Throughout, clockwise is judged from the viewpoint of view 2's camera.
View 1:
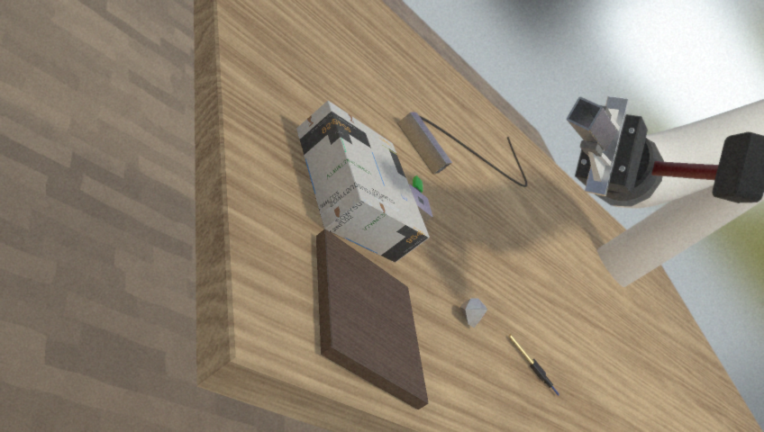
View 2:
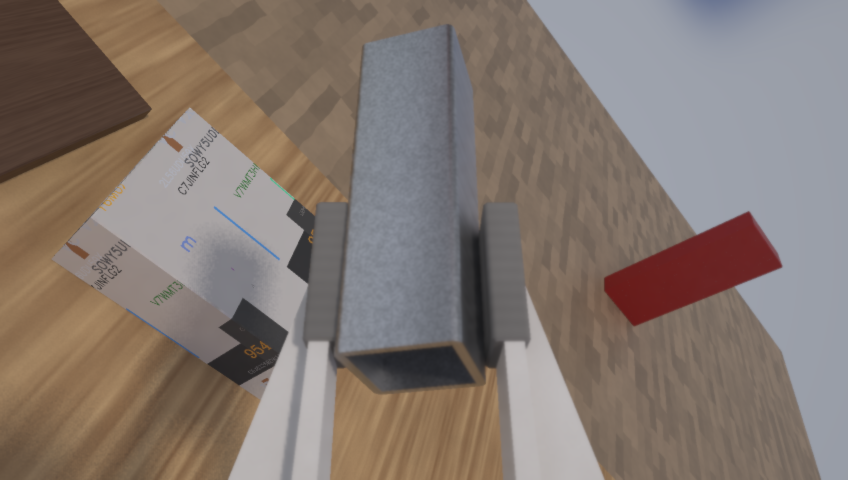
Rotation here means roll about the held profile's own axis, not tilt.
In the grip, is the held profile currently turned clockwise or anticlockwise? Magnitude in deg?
anticlockwise, 17°
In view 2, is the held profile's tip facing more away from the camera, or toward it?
away
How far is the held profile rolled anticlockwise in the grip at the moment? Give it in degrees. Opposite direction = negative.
17
